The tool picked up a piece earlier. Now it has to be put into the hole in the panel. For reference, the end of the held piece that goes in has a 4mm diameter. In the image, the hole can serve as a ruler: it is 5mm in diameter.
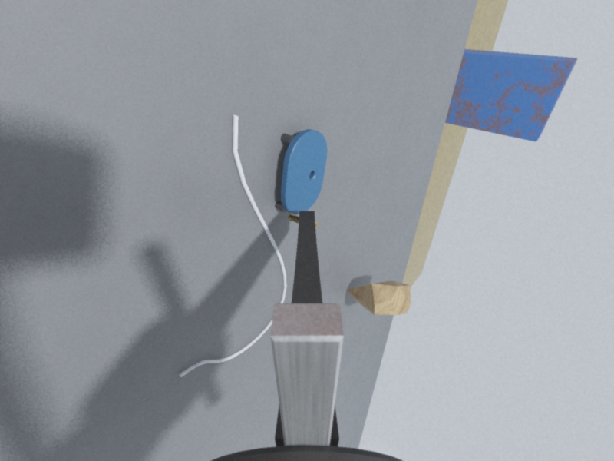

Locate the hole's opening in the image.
(312, 175)
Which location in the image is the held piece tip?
(289, 216)
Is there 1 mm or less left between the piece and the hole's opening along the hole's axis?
yes
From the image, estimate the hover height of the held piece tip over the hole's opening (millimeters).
0.4
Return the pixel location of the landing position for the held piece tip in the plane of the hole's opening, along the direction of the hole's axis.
(289, 216)
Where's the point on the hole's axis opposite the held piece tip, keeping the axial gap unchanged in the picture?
(313, 175)
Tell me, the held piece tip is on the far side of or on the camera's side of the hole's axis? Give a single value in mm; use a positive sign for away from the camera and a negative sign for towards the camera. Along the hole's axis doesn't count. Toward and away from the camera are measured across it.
-5.5
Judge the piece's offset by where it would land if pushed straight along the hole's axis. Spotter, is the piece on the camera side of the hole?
Yes
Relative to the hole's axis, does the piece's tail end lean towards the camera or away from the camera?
away
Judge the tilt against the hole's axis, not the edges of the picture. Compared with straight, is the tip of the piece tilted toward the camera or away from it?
The tip is tilted 7° toward the camera.
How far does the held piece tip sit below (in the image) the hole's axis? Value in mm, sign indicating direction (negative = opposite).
+27.9
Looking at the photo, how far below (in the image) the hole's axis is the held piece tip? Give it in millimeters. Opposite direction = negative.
+27.9
